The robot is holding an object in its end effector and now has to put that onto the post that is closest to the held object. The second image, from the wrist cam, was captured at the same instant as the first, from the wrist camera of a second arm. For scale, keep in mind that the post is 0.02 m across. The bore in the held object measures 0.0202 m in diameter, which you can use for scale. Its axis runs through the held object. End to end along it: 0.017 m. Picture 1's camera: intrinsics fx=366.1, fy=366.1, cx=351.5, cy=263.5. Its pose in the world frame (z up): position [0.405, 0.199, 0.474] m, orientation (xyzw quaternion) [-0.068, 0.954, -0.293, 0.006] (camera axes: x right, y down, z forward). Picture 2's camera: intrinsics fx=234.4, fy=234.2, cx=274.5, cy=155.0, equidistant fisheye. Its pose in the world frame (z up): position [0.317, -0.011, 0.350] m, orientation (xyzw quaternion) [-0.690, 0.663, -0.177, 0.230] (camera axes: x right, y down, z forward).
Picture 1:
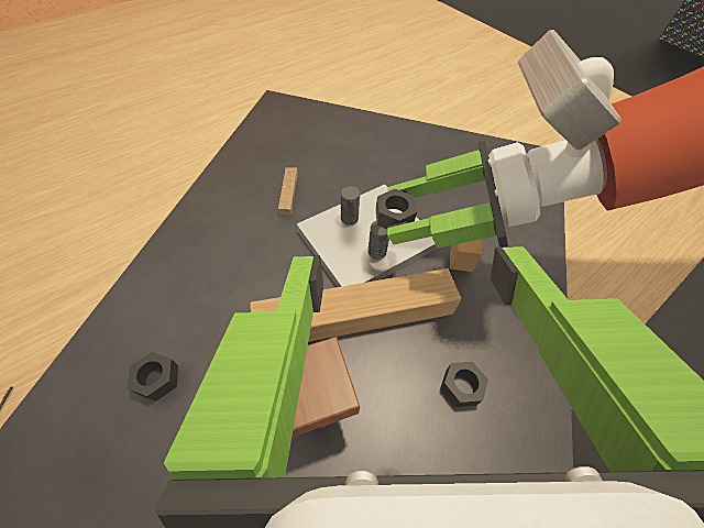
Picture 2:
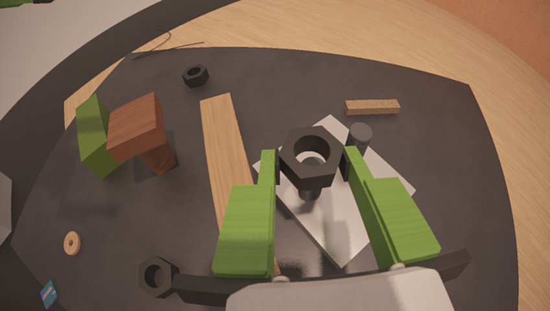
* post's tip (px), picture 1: (380, 227)
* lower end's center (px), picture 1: (394, 217)
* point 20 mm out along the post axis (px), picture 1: (382, 212)
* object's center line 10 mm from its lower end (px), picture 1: (395, 209)
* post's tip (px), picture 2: (313, 167)
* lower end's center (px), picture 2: (309, 165)
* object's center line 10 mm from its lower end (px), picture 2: (311, 156)
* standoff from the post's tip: 1.97 cm
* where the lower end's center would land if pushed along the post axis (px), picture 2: (307, 180)
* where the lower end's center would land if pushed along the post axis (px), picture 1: (391, 231)
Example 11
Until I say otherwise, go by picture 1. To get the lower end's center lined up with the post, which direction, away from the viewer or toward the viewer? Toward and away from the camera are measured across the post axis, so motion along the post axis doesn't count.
away
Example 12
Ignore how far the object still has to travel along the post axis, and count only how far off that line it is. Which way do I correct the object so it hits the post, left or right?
left
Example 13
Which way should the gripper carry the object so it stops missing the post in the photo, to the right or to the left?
It should carry it to the left.
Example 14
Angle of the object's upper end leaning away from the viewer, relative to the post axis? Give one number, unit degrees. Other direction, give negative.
+0.4
